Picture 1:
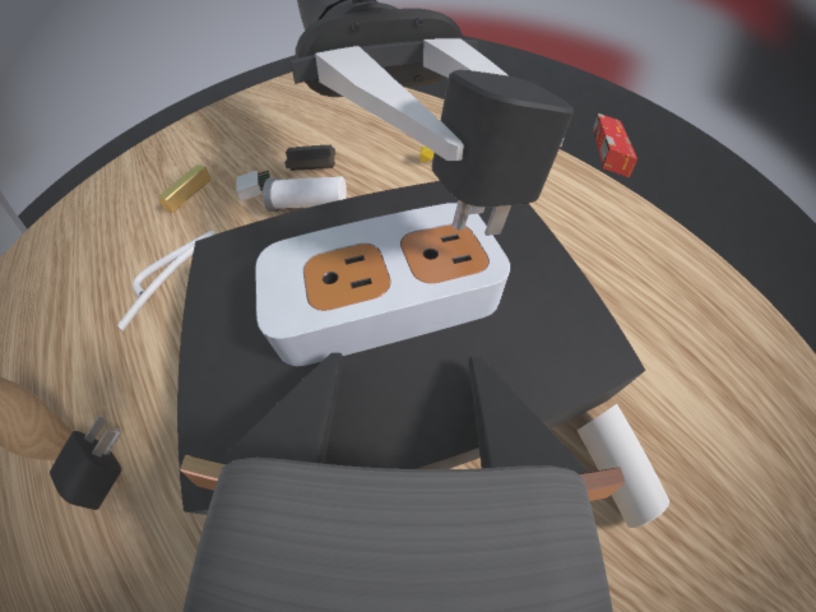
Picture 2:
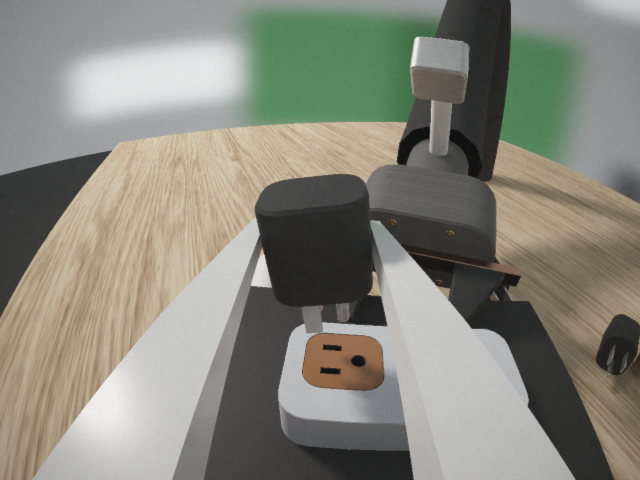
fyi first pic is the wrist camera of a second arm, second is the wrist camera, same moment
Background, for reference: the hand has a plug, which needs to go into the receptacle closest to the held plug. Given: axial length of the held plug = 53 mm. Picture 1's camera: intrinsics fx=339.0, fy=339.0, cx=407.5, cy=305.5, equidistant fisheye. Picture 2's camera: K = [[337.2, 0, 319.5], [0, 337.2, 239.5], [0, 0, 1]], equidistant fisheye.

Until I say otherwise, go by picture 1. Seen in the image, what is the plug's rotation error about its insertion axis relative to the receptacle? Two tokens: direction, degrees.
anticlockwise 4.4
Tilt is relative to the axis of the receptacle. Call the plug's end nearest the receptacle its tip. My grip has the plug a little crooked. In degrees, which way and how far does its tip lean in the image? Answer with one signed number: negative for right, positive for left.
7.2°
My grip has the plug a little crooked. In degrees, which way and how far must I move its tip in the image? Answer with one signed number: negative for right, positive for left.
-7.2°
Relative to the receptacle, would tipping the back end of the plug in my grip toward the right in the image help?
No
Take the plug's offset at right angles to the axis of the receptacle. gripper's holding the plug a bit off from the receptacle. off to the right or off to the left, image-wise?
to the right
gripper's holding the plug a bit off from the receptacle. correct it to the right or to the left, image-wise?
to the left
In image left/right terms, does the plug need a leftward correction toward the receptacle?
Yes
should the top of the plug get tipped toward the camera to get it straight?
yes
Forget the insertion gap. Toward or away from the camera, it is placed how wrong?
Too much toward the camera
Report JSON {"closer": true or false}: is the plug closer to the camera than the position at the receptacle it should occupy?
{"closer": true}
